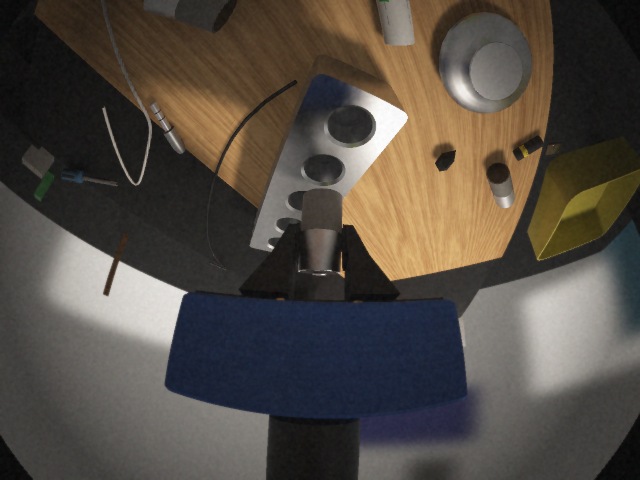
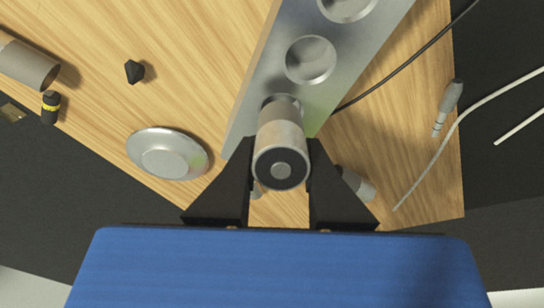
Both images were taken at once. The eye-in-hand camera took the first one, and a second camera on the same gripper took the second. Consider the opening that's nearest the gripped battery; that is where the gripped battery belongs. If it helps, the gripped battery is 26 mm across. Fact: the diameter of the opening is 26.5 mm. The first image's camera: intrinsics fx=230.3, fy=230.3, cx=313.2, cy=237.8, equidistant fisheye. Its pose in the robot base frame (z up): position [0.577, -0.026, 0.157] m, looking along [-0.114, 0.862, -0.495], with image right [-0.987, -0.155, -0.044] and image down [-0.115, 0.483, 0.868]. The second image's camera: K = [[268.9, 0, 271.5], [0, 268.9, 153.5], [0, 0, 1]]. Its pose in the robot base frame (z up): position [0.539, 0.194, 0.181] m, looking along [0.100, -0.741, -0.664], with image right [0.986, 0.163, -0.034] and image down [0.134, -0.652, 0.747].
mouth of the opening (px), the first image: (323, 171)
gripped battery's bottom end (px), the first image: (322, 196)
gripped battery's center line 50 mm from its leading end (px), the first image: (319, 272)
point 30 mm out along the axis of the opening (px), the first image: (322, 205)
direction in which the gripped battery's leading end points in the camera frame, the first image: [0.05, -0.97, 0.24]
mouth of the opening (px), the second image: (280, 112)
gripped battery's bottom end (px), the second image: (280, 120)
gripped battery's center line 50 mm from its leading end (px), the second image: (280, 169)
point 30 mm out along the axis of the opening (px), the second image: (280, 145)
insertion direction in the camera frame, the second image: [0.03, -0.75, 0.66]
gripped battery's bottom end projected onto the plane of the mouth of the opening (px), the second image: (280, 103)
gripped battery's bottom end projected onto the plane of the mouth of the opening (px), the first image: (323, 178)

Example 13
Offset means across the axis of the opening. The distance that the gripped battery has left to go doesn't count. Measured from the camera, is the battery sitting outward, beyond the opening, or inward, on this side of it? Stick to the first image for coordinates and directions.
Outward

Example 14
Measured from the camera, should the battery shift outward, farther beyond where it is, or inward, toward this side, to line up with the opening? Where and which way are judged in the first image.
Inward

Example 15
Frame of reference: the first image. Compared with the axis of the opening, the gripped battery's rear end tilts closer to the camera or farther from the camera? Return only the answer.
farther

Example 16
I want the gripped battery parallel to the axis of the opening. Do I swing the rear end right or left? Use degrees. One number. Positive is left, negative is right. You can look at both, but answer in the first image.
-1

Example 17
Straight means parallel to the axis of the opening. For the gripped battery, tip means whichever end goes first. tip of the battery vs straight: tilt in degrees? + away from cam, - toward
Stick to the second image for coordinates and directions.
+16°

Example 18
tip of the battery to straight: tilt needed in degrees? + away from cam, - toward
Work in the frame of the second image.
-16°
